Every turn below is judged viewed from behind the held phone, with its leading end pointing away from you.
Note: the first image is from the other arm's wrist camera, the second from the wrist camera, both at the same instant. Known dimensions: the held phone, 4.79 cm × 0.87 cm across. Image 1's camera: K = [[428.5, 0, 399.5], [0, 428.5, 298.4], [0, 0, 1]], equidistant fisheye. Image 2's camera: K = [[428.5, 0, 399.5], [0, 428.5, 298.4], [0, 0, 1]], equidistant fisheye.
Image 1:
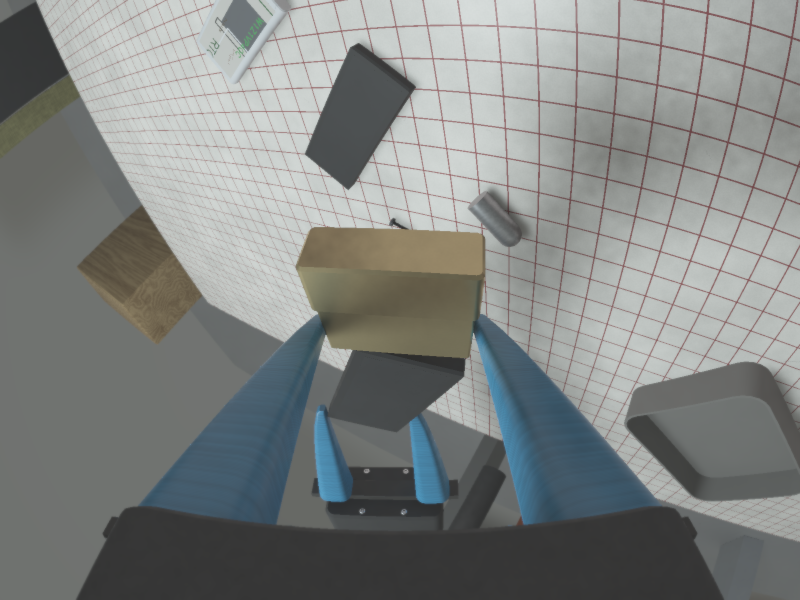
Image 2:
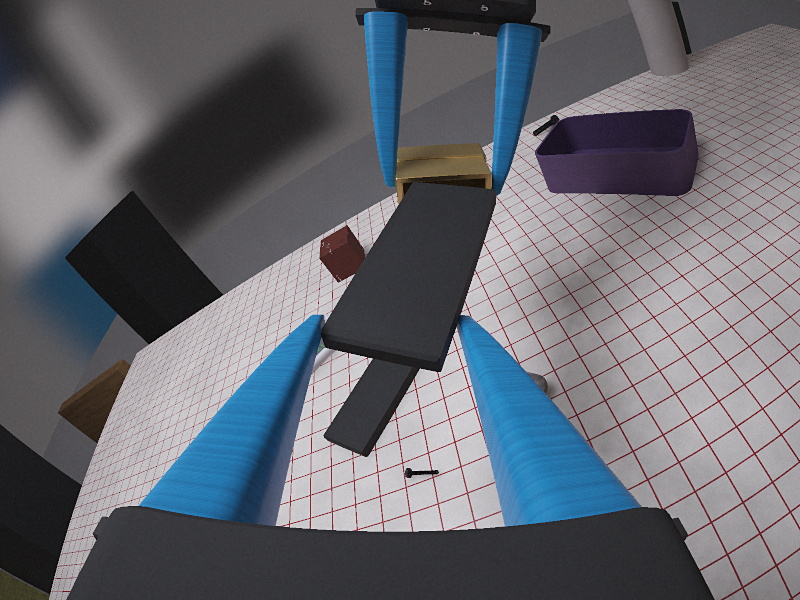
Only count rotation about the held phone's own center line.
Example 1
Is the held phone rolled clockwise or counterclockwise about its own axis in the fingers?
Counterclockwise
